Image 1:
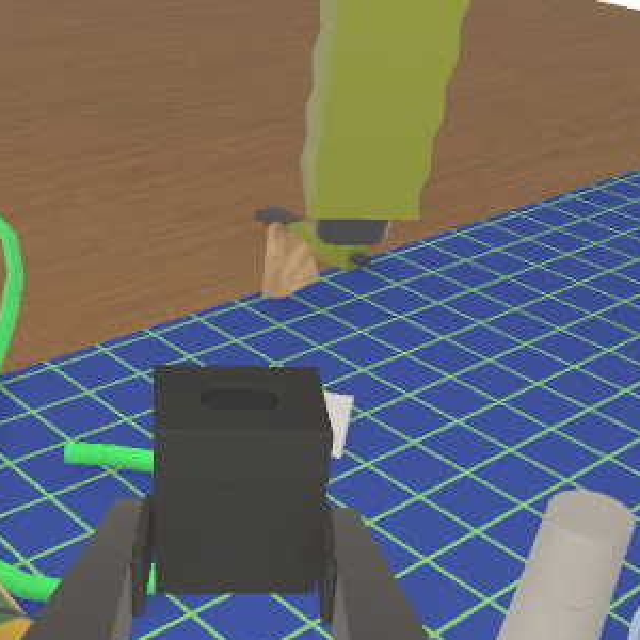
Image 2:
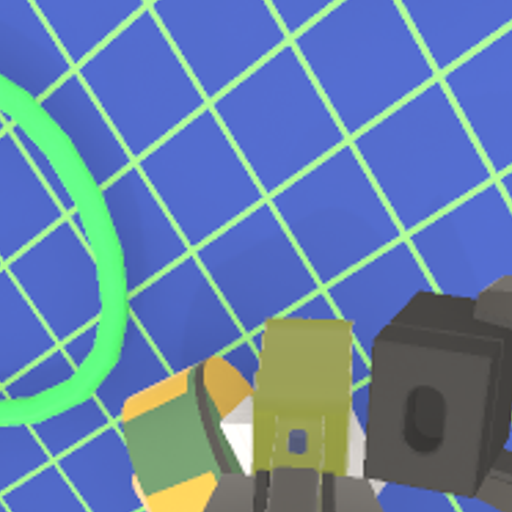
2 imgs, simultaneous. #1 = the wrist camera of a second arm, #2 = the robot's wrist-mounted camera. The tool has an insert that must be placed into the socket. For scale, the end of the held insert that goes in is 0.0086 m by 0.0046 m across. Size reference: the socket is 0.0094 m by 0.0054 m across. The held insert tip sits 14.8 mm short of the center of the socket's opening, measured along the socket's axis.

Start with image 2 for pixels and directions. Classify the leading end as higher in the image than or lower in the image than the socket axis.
higher
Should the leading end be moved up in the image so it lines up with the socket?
no
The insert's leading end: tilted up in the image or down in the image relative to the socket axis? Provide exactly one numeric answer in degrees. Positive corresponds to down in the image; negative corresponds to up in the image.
-1
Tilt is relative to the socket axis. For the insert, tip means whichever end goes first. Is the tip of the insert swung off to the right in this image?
No.
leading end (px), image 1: (350, 232)
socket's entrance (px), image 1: (240, 396)
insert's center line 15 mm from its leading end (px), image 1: (372, 108)
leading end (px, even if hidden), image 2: (308, 351)
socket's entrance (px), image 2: (423, 421)
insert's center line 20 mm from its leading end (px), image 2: (303, 416)
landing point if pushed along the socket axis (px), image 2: (347, 315)
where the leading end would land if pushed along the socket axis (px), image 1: (335, 352)
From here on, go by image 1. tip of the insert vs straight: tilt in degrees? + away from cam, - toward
+18°
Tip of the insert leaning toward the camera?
No
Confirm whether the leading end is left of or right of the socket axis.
right
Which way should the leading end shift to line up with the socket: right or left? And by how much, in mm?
11 mm left
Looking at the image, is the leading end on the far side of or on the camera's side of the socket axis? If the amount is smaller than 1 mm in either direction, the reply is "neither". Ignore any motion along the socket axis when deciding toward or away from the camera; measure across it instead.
far side
